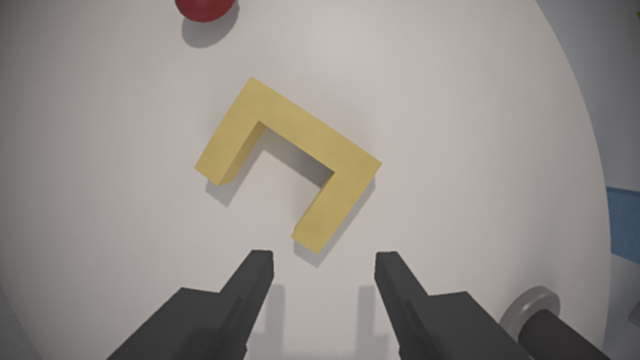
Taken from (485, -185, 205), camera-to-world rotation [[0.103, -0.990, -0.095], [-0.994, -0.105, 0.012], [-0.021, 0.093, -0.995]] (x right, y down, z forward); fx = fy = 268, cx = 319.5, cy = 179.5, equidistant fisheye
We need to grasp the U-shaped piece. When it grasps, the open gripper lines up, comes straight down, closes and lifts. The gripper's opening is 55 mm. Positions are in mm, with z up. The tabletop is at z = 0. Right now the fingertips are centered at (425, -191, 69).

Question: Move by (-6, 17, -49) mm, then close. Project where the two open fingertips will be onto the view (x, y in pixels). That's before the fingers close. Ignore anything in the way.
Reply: (263, 242) and (339, 244)

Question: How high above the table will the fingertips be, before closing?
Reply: 20 mm

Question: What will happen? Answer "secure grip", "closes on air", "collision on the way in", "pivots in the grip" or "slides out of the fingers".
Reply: slides out of the fingers
